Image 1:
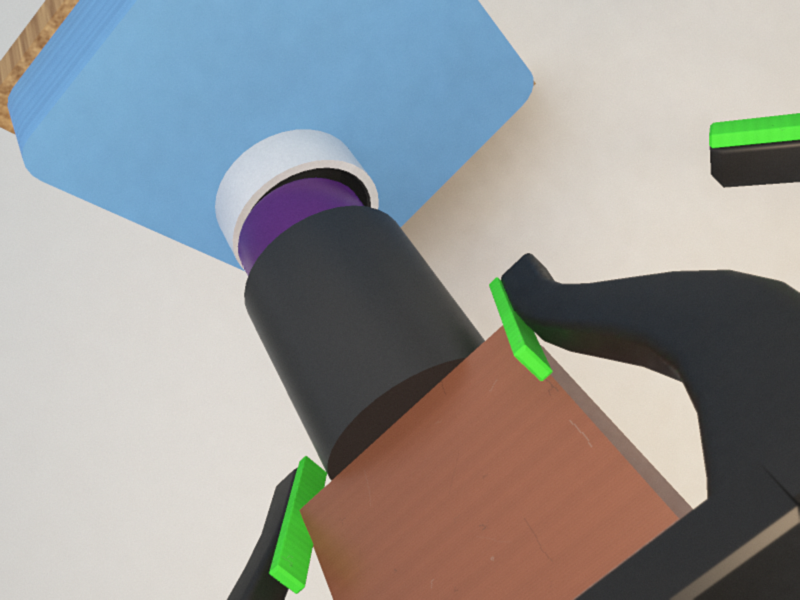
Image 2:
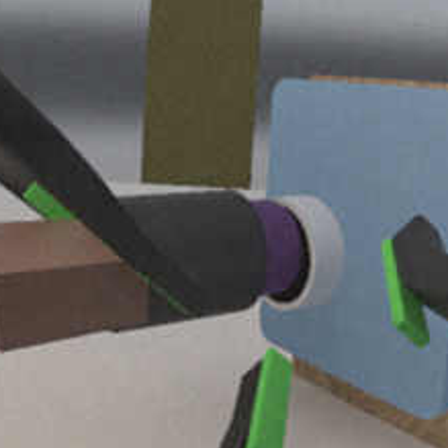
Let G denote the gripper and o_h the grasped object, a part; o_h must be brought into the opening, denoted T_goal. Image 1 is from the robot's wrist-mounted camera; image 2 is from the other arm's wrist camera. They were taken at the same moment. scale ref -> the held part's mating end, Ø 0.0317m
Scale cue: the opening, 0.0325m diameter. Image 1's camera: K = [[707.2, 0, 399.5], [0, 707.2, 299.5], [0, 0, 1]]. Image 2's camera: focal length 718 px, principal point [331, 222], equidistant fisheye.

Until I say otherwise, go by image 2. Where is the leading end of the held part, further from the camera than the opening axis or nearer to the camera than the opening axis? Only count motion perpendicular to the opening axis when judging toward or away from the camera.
further
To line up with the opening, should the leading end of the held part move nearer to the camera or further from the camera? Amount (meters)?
nearer, 0.001 m
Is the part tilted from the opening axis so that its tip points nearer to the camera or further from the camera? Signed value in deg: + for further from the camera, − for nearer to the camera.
0
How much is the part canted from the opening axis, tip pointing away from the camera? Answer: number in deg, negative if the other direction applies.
0
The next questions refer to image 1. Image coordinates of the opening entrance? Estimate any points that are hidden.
[308, 225]
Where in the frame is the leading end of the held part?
[299, 230]
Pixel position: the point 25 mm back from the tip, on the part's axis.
[343, 301]
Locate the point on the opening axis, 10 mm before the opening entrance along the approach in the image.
[325, 252]
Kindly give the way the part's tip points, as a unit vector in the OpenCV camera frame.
[-0.46, -0.68, 0.57]
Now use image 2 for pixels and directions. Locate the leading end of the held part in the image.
[272, 246]
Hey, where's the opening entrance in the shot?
[278, 254]
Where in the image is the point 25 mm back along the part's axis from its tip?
[209, 253]
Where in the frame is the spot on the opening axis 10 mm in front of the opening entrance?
[254, 257]
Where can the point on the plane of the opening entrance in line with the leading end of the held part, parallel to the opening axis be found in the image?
[275, 245]
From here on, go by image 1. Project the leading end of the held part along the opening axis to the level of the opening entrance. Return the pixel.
[297, 226]
